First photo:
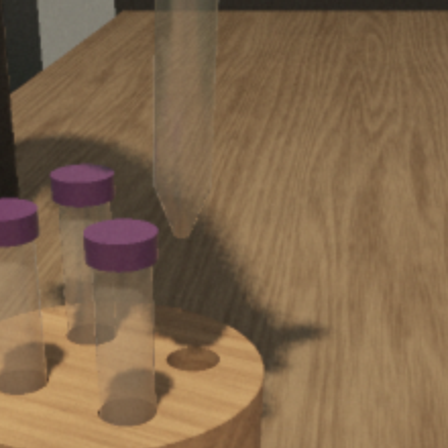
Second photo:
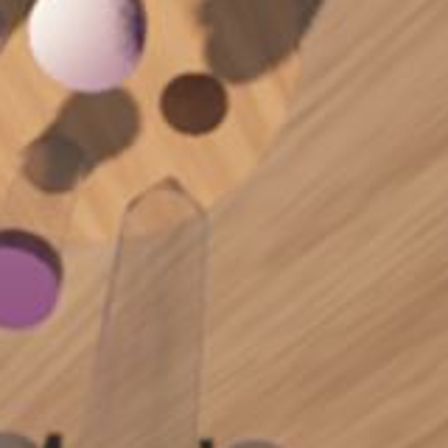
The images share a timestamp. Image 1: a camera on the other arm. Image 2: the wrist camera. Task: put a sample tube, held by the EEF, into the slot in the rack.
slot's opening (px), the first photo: (193, 359)
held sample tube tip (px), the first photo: (181, 235)
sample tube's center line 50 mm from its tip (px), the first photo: (185, 61)
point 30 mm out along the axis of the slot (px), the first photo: (193, 271)
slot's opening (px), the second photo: (194, 104)
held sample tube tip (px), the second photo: (170, 184)
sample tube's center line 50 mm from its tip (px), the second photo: (148, 356)
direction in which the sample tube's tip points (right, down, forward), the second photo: [0.07, -0.52, 0.85]
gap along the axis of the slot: 42 mm
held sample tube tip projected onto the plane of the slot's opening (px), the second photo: (178, 102)
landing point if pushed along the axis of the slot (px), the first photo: (182, 361)
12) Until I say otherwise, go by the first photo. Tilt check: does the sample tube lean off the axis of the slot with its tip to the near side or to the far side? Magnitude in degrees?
far side, 4 deg
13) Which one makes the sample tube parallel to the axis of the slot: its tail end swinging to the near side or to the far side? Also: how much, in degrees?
far side, 4 deg
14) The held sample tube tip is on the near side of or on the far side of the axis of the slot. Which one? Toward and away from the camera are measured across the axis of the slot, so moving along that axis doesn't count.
near side
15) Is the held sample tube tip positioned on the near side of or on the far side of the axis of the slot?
near side
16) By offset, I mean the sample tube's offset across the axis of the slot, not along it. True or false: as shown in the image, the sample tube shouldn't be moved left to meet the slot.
True
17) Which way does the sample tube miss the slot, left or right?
left
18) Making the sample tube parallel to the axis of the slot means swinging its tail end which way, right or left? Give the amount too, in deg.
left, 1 deg
